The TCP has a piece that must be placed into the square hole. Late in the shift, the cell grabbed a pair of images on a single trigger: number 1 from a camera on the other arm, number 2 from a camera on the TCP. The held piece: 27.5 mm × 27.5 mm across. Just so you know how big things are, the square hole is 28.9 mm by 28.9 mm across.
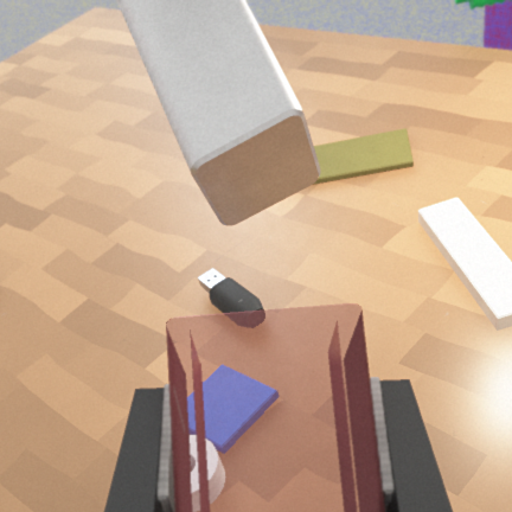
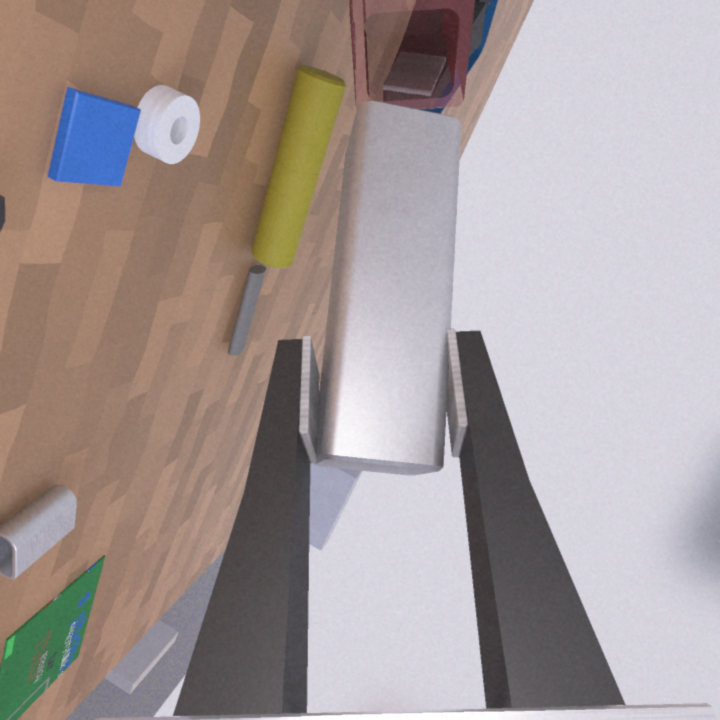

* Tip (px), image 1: (260, 175)
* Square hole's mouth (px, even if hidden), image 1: (263, 342)
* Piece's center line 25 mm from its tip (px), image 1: (223, 97)
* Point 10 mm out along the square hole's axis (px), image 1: (260, 297)
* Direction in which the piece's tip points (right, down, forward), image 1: [0.35, 0.88, -0.33]
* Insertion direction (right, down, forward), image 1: [0.07, 0.98, -0.21]
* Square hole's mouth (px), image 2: (410, 58)
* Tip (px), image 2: (400, 138)
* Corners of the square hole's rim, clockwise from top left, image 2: (363, 14), (460, 7), (452, 97), (367, 102)
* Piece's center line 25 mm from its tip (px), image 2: (393, 221)
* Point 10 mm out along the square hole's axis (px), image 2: (413, 76)
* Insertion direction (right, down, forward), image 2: [-0.02, -0.85, 0.53]
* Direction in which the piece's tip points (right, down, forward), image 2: [0.09, -0.96, 0.25]
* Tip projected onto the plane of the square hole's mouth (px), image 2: (392, 51)
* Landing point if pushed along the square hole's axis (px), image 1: (275, 349)
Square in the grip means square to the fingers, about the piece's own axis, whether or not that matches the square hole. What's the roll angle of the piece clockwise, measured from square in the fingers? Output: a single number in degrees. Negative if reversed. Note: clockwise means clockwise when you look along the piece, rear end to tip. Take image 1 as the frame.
13
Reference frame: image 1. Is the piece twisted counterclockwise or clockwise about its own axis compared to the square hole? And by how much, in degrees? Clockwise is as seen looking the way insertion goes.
14° clockwise
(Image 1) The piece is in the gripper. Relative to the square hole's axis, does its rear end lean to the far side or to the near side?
Far side
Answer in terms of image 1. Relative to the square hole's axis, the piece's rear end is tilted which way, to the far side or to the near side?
Far side
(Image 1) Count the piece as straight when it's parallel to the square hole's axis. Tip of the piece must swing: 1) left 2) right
1
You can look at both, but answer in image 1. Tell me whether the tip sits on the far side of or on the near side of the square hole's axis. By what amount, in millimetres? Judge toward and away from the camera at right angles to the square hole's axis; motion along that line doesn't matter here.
5.9 mm to the far side
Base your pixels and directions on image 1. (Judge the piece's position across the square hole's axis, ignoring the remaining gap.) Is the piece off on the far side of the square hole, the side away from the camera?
Yes
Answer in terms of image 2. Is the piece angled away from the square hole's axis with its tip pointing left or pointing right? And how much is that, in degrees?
9° right
